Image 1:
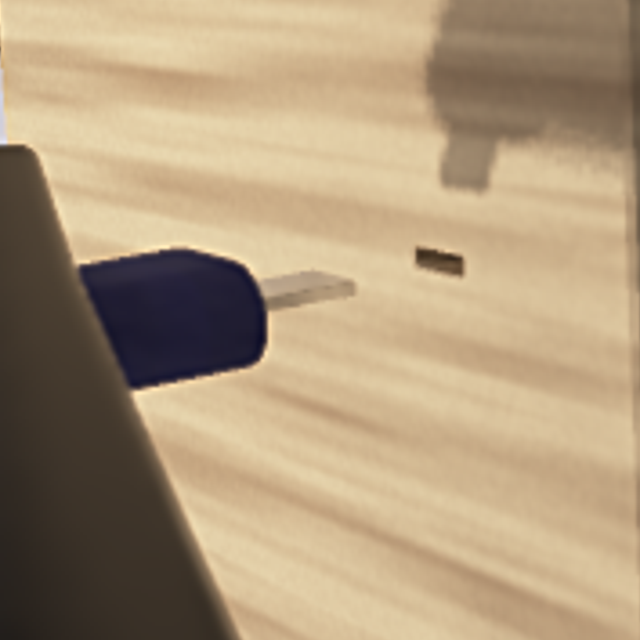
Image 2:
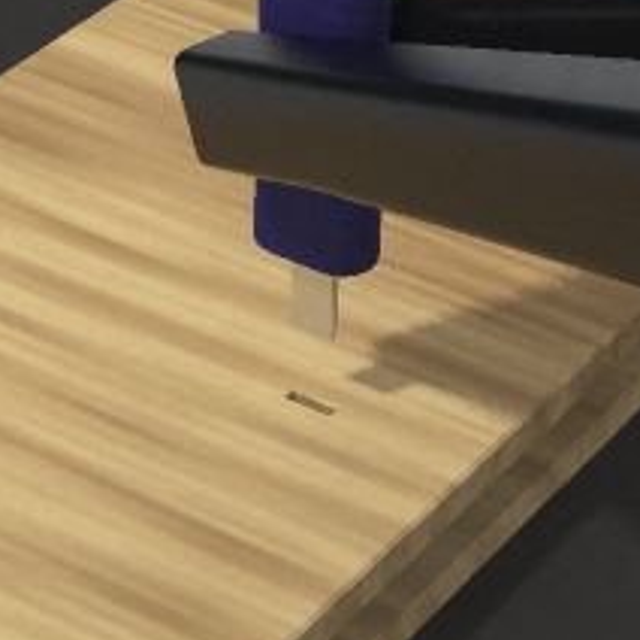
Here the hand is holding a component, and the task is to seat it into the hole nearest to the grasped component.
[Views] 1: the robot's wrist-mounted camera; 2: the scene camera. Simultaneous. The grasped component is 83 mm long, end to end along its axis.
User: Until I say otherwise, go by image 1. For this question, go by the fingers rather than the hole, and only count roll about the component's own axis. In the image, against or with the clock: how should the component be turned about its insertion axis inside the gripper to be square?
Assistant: with the clock

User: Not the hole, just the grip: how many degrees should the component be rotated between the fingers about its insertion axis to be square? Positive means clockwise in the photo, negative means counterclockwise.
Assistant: 17°
